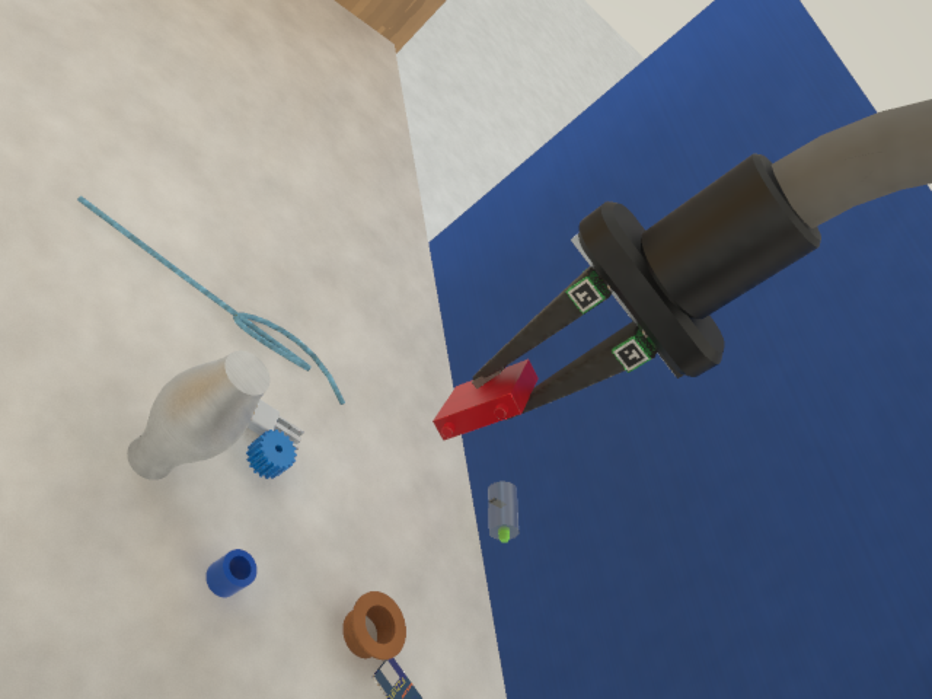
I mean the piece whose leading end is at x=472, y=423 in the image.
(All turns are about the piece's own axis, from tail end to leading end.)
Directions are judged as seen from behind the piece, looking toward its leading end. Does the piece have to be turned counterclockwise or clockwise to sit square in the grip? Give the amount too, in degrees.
Clockwise, 13 deg
